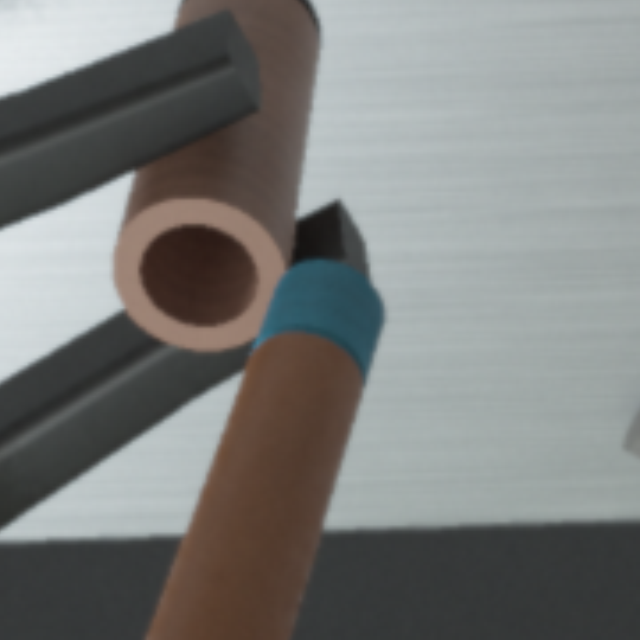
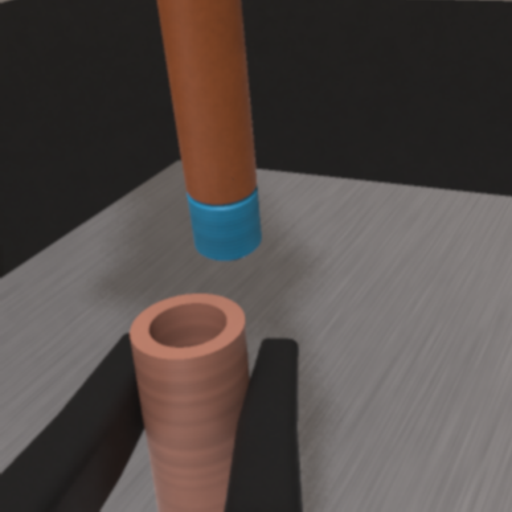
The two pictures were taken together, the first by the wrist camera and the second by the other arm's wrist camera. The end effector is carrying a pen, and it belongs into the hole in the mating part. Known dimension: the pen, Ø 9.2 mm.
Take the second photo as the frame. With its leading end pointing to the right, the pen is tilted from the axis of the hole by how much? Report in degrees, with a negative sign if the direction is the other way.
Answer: 2
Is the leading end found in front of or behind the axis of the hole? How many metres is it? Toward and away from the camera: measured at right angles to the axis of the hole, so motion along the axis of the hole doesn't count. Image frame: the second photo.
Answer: 0.0096 m behind
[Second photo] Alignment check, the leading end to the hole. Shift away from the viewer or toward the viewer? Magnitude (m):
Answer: 0.0096 m toward
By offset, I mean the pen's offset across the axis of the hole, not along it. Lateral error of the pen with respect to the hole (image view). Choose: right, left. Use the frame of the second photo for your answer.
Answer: Right
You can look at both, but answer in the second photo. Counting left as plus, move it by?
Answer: 6.3 mm
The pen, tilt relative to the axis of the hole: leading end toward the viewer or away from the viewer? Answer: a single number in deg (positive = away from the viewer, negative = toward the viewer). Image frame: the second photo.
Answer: 9
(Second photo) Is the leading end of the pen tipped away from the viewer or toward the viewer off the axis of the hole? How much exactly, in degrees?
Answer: 9 degrees away
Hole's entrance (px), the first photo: x=199, y=276
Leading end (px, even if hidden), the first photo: x=331, y=300
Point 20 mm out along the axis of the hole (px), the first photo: x=171, y=414
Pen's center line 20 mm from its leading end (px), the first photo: x=278, y=460
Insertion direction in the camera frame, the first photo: [-0.01, -0.66, 0.75]
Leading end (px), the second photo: x=229, y=244
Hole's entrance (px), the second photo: x=188, y=324
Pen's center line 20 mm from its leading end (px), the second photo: x=214, y=120
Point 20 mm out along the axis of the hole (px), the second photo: x=172, y=186
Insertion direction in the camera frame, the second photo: [-0.03, 0.90, 0.44]
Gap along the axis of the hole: 0.0058 m
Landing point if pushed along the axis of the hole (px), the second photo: x=232, y=279
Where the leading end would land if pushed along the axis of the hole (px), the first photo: x=336, y=263
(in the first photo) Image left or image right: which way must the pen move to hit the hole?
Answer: Image left
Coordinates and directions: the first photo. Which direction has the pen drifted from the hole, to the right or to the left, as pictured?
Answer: It has drifted to the right.
